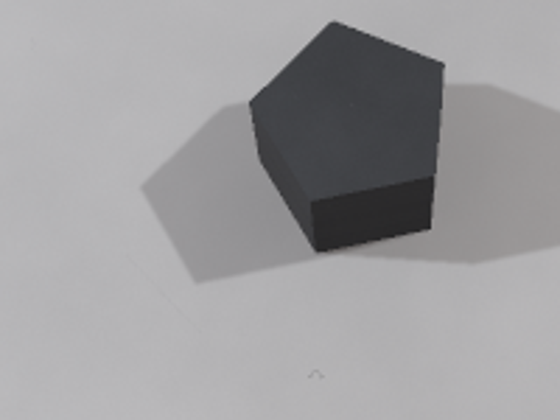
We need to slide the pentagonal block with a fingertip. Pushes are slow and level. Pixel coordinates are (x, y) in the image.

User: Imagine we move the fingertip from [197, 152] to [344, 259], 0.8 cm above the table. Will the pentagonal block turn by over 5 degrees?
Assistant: Yes.
